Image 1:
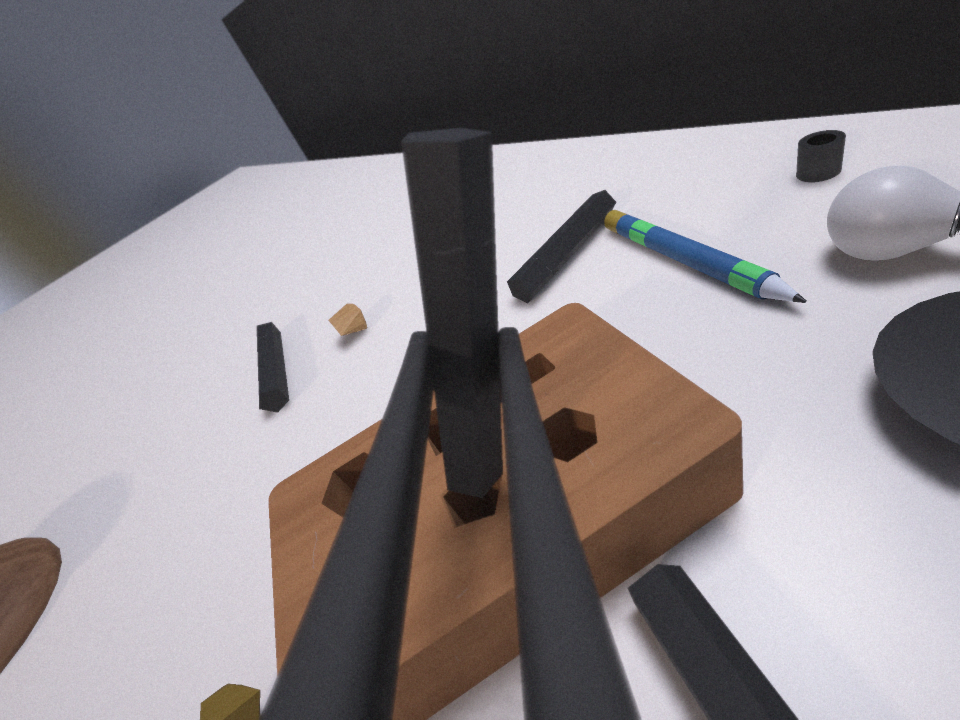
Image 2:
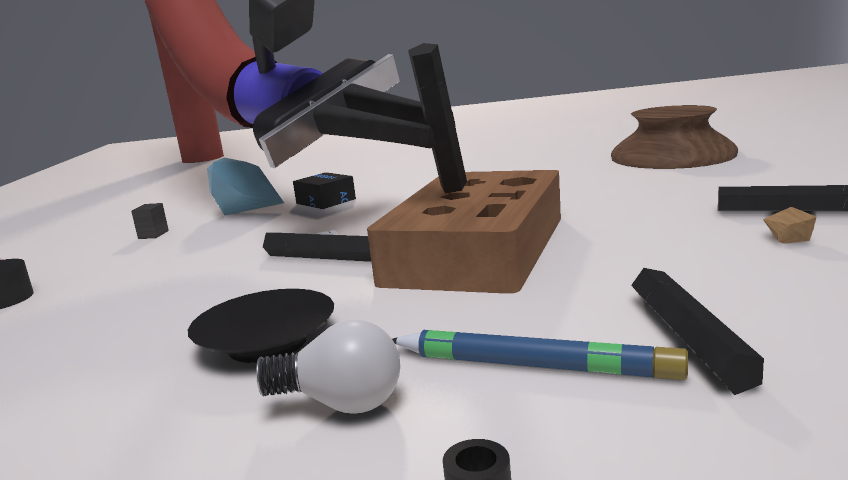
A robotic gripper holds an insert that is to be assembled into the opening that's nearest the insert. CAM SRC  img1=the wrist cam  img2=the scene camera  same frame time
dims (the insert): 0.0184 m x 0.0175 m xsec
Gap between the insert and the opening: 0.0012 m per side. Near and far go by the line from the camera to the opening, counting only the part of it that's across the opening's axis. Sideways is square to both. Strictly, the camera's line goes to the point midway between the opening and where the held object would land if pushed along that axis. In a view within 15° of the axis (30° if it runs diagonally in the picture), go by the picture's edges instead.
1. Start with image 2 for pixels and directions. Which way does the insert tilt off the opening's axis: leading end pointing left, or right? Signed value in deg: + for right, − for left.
6.6
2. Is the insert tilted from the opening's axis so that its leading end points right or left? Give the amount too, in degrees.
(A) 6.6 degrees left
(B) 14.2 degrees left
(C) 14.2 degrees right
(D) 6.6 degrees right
D
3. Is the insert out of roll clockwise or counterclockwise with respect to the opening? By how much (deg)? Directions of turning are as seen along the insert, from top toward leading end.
clockwise, 22.8 degrees
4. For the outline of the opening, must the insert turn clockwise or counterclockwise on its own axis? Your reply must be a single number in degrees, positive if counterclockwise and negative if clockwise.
22.8
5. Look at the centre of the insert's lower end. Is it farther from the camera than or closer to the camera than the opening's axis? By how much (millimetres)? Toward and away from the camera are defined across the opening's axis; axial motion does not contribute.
closer, 4 mm
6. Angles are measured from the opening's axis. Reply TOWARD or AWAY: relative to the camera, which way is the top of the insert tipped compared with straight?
TOWARD
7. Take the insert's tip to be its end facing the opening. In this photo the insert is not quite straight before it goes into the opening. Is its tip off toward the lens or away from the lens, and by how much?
Away from the lens, 19.0°
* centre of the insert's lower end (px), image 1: x=472, y=475
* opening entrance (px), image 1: x=472, y=494
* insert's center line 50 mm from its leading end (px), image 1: x=461, y=340
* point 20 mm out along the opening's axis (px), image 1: x=447, y=460
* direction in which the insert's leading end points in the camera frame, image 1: [0.05, 0.83, 0.55]
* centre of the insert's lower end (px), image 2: x=453, y=185
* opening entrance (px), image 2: x=456, y=195
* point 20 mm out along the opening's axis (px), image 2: x=453, y=167
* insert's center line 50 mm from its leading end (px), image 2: x=438, y=120
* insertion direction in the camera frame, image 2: [0.11, 0.95, 0.31]
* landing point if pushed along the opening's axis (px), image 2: x=454, y=196
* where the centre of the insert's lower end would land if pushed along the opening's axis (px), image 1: x=481, y=488
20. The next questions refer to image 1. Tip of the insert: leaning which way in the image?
Left
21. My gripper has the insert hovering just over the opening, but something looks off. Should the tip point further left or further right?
Further right.
